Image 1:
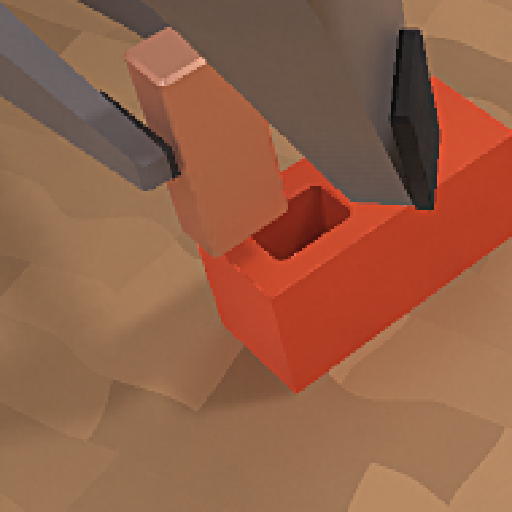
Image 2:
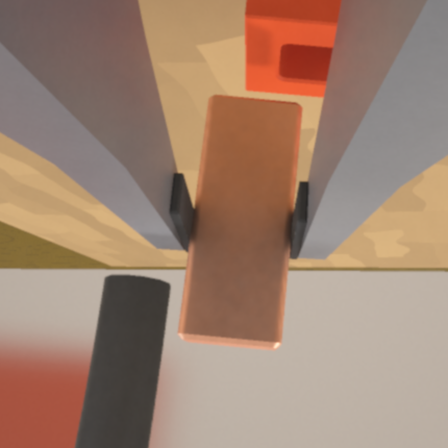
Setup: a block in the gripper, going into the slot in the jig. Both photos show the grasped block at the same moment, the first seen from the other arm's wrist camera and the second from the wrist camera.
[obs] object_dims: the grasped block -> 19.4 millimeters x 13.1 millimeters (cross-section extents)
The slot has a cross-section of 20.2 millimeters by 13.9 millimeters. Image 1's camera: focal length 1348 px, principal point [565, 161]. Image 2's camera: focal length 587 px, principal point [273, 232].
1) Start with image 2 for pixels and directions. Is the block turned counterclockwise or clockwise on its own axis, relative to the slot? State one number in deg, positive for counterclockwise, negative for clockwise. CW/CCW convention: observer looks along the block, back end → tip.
1

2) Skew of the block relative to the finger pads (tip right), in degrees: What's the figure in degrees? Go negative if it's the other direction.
2

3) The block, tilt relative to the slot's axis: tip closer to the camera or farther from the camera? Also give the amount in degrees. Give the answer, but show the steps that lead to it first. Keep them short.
Tip at [256, 110]
30 mm back along its center line: [240, 247]
If it were straight, that would be at [243, 246]
The difference has a component of 1.2 px farther from the camera
At about 1.25 px/mm, that's 1.2 / 1.25 = 1.0 mm
Its back end leans asin(1.0 / 30) = 2° that way, so its tip points closer to the camera
Final answer: 2° closer

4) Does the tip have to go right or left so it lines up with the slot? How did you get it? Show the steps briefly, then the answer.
Tip at [256, 110], slot at [325, 67]
Gap along the axis ≈ 11.6 mm
Pushed straight in, it lands at [260, 62]
Its miss has a component of 65.2 px left
Scale that way ≈ 4.58 px/mm
Offset = 65.2 / 4.58 = 14.2 mm
Final answer: right
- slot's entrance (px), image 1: [298, 220]
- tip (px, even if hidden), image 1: [235, 219]
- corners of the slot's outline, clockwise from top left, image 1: [241, 228], [315, 180], [354, 211], [279, 261]
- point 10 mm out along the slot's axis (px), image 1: [291, 188]
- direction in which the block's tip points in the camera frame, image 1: [0.01, 0.68, 0.73]
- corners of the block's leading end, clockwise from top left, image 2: [212, 94], [298, 102], [295, 125], [216, 117]
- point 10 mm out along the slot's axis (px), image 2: [323, 108]
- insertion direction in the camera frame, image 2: [0.08, -0.96, 0.27]
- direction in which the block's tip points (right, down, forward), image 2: [0.09, -0.97, 0.24]
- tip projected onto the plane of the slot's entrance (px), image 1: [246, 256]

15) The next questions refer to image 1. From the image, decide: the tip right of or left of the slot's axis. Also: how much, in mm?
12.6 mm left
